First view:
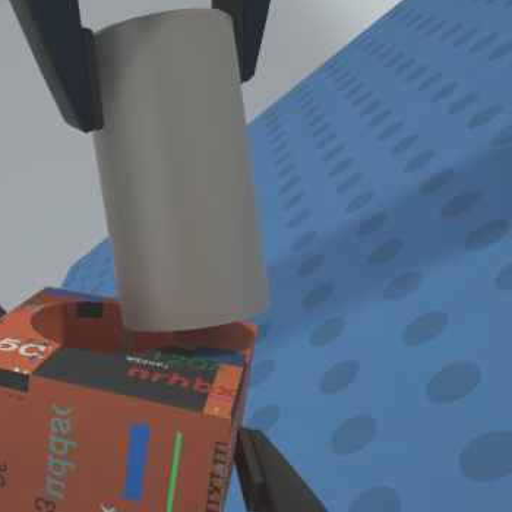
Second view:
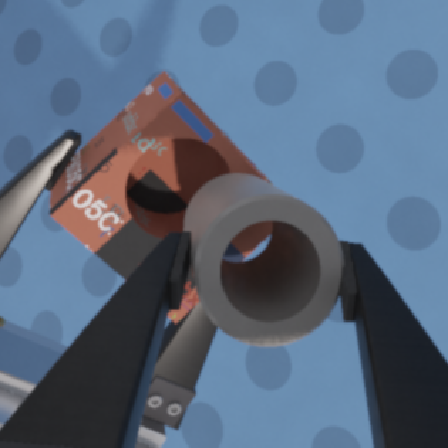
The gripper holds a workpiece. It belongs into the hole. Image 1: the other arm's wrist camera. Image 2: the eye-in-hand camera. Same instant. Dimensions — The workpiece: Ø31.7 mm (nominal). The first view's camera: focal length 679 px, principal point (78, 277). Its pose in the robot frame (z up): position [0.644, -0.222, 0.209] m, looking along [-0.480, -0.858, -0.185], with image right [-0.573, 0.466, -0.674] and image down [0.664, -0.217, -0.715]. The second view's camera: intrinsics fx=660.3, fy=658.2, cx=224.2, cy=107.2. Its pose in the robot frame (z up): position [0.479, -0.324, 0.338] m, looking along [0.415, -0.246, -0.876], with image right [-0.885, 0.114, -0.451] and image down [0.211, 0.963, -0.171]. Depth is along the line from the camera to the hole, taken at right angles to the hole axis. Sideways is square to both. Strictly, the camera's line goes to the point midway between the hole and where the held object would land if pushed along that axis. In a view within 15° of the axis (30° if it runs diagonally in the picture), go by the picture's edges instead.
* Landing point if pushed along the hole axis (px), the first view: (192, 334)
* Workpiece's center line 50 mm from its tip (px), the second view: (263, 261)
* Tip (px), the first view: (195, 313)
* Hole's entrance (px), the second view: (179, 189)
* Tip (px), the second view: (237, 226)
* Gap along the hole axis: 4.9 mm
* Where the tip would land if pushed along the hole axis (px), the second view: (233, 220)
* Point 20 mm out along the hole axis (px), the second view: (192, 216)

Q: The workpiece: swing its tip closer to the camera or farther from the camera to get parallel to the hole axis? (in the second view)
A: Closer

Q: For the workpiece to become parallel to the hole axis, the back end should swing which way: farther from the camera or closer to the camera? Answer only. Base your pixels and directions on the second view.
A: Farther
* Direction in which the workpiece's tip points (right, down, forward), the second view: [-0.10, 0.02, 1.00]

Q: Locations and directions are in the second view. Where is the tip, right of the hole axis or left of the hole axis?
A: Right
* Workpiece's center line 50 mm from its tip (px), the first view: (160, 79)
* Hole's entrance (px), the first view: (102, 325)
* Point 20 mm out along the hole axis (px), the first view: (111, 236)

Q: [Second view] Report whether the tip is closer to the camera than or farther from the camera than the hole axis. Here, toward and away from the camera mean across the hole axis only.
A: Farther
